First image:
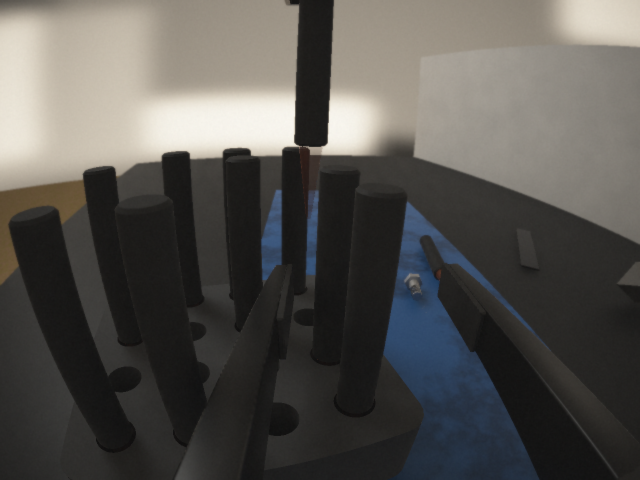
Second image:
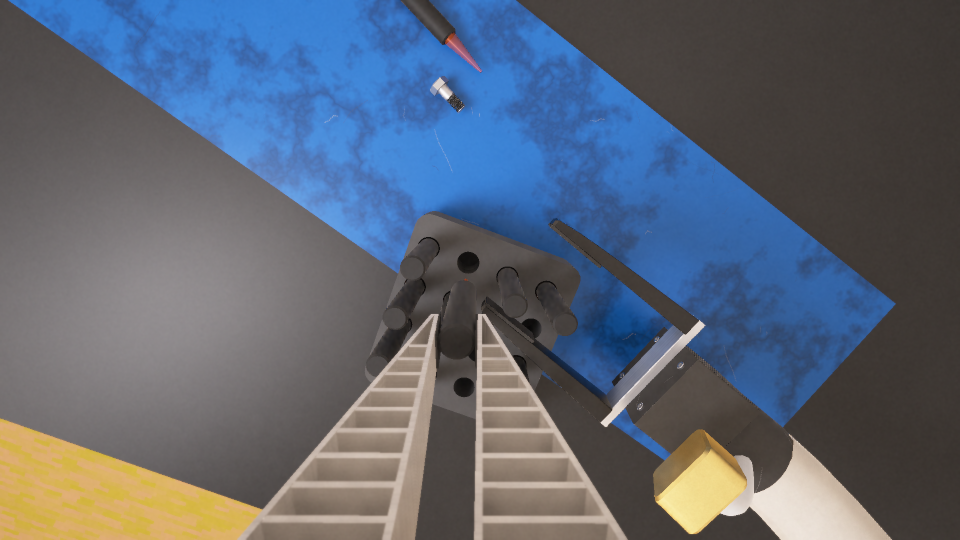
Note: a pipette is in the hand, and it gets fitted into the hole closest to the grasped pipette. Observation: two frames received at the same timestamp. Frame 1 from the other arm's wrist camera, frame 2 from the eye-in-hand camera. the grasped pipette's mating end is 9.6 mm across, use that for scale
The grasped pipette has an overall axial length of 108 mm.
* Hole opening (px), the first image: (308, 316)
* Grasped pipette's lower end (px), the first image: (308, 218)
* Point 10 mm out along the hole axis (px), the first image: (309, 299)
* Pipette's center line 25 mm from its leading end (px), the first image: (310, 159)
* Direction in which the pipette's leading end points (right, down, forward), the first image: [-0.04, 0.93, 0.37]
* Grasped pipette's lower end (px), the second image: (465, 280)
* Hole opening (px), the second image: (468, 262)
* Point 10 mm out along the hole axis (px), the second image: (467, 265)
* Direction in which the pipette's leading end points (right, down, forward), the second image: [0.00, -0.18, 0.98]
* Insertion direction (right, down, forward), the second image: [0.00, -0.18, 0.98]
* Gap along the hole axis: 51 mm
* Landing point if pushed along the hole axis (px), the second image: (468, 265)
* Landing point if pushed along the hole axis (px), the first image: (305, 318)
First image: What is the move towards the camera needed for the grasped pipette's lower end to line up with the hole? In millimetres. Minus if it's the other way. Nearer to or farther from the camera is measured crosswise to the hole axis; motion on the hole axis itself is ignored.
-1
